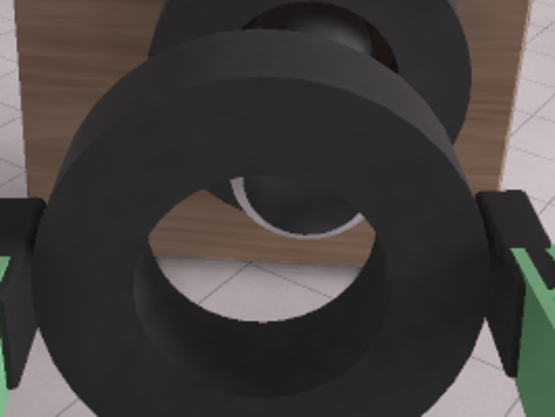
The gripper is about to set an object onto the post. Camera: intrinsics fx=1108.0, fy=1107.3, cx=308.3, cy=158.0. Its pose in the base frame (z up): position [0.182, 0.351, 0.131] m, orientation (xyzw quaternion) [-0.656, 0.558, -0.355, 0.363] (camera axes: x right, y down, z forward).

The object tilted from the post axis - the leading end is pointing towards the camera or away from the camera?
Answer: Away
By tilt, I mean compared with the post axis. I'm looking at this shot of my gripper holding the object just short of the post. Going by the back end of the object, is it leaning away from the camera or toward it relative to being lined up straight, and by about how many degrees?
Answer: Toward the camera, 5°
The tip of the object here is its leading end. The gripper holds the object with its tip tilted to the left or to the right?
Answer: The tip is tilted to the left.
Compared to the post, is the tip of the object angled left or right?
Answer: Left.
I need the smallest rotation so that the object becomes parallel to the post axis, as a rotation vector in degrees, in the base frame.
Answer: [1, -5, -3]
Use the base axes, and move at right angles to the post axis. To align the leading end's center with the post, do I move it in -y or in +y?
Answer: -y
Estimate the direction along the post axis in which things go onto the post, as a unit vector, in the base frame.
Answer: [0.99, 0.12, 0.00]
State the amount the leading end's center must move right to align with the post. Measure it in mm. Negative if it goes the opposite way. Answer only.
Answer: 6.0
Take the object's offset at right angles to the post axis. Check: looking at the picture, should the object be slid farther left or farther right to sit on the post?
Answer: Farther right
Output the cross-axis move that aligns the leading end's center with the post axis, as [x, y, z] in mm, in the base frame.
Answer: [0.7, -5.9, -0.1]
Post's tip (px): (307, 181)
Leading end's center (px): (262, 224)
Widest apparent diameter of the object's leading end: 409 px
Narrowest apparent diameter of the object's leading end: 361 px
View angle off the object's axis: 28 degrees
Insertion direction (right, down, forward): [0.01, -0.48, 0.87]
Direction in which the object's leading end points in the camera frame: [-0.04, -0.41, 0.91]
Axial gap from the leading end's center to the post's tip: 12.4 mm
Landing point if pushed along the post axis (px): (266, 178)
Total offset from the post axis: 6.0 mm
